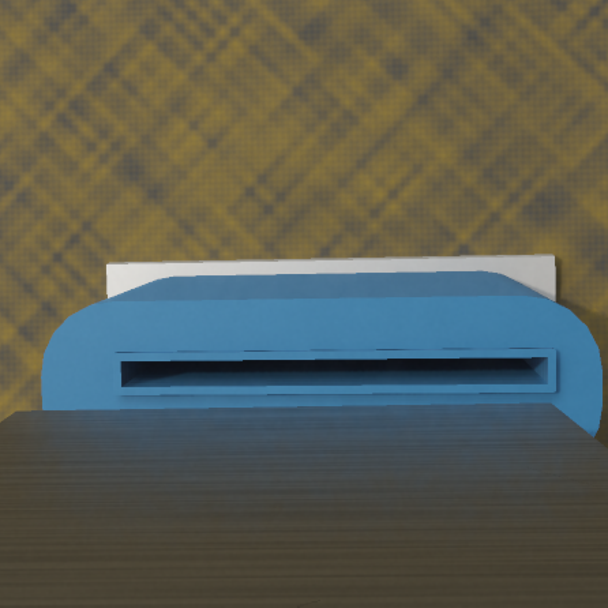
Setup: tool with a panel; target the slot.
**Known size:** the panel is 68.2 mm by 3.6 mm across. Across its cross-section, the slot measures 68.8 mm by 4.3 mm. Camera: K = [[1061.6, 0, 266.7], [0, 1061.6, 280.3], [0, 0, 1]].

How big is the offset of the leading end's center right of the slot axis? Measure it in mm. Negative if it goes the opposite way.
-5.1
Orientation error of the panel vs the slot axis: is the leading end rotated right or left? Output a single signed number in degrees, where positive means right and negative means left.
-3
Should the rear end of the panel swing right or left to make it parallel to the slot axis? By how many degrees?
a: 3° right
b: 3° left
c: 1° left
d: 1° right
b
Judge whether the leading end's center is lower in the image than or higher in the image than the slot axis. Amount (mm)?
Lower, 0.3 mm
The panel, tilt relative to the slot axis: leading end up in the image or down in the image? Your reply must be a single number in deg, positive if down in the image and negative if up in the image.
0
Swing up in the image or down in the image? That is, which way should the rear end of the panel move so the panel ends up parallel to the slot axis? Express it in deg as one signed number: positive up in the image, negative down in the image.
0
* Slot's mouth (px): [330, 372]
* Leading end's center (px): [281, 420]
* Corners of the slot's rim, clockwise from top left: [120, 361], [547, 357], [547, 384], [121, 387]
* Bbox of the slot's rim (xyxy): [120, 357, 547, 387]
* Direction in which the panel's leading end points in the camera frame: [0.04, -0.07, 1.00]
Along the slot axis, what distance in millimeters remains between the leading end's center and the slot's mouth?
Hard to tell when looking along the axis: probably 27 to 45 mm. A look from the side would help.
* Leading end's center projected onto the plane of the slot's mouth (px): [298, 374]
